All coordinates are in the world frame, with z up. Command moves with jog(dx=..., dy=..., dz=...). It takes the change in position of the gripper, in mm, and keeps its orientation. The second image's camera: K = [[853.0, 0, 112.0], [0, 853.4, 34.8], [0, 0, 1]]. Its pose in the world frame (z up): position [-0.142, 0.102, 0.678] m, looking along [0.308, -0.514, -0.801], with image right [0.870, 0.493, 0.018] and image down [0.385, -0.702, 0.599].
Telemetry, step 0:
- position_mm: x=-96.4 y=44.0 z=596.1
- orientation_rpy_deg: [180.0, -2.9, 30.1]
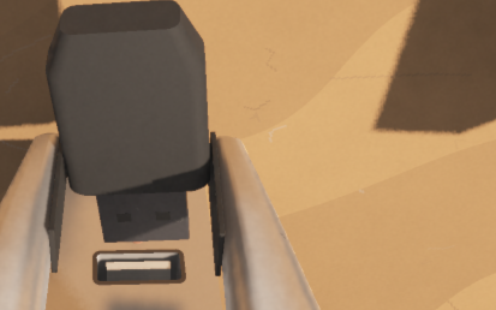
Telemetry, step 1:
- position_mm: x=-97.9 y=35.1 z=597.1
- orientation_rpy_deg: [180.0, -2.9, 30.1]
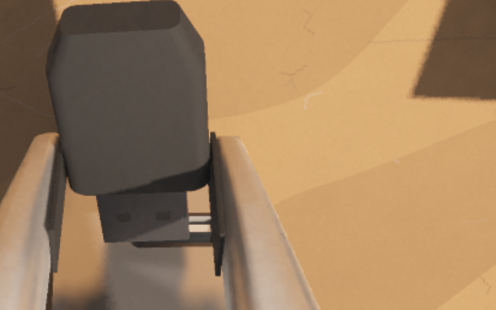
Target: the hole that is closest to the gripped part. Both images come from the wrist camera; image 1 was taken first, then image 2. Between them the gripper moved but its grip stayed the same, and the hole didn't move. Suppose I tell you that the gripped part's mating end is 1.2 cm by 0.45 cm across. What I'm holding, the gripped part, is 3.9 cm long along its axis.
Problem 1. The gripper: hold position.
jog(dx=0.0, dy=0.0, dz=0.0)
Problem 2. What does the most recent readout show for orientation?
[180.0, -2.9, 30.1]
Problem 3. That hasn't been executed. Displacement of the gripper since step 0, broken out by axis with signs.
x=-1.5 y=-8.9 z=1.0
